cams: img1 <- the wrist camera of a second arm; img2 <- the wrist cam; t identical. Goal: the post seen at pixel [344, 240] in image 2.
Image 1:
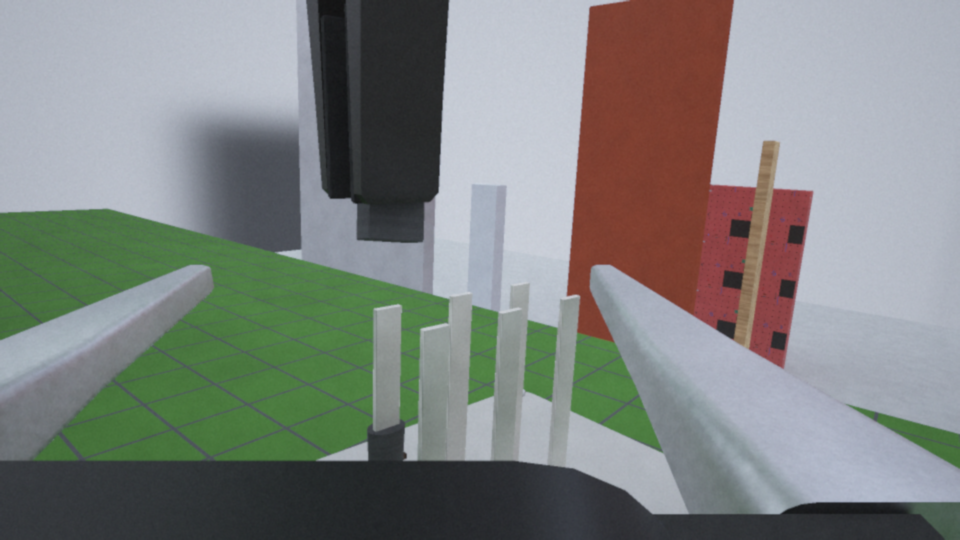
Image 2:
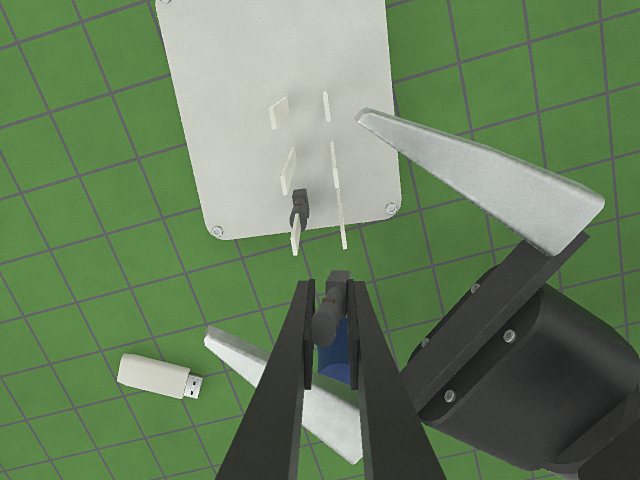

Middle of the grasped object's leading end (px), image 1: (390, 241)
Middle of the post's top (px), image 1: (435, 327)
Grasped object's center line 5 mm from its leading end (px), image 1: (390, 216)
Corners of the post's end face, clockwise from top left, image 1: (419, 329), (445, 323), (450, 325), (424, 330)
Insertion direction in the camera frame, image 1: [-0.04, 0.98, 0.20]
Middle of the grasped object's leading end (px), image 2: (340, 287)
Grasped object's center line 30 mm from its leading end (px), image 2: (325, 322)
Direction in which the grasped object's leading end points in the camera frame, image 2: [0.18, -0.23, 0.96]
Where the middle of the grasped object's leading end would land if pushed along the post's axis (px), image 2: (339, 265)
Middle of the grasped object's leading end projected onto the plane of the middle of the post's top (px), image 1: (389, 331)
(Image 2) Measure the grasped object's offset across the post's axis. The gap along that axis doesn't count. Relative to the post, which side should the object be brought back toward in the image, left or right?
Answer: Right
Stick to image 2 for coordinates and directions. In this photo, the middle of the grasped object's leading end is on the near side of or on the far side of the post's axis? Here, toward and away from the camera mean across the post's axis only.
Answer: Far side
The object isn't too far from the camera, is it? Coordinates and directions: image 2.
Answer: Yes, it is.
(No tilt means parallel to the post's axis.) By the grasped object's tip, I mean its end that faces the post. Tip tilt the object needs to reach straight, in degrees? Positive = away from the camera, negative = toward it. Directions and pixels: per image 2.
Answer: -6.9°
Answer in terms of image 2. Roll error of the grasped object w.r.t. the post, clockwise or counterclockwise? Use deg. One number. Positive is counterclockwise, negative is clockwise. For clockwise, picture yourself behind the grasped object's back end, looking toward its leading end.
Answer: -7.7
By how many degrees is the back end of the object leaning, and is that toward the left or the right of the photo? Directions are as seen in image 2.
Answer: 9.4°, toward the left.
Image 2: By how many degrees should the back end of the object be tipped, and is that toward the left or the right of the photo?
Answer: 9.4°, toward the right.
